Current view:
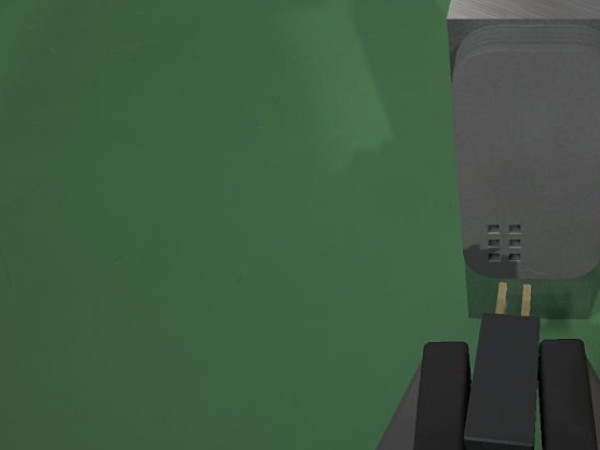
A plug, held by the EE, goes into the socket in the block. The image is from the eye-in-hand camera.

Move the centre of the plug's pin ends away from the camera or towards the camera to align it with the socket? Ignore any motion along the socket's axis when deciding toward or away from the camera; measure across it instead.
away
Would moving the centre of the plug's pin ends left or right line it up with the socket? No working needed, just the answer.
left
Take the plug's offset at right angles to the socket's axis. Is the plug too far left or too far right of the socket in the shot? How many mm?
Right, 2.5 mm
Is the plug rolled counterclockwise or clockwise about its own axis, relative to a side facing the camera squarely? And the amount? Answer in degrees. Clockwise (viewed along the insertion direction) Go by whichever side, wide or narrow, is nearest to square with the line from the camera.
3° counterclockwise
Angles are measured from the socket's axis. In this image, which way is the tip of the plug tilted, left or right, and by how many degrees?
Right, 5 degrees
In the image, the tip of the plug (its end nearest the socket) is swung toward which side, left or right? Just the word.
right
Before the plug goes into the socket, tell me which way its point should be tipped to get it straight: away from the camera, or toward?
Toward
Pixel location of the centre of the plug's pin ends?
(515, 301)
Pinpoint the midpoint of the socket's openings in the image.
(504, 243)
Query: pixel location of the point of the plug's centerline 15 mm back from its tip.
(508, 370)
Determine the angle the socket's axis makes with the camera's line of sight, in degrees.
51
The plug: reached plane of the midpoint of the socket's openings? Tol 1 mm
no
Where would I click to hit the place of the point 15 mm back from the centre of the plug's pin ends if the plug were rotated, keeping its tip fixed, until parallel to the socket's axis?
(515, 373)
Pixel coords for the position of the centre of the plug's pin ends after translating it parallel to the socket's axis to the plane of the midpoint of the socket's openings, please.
(515, 239)
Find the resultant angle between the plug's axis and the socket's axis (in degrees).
6
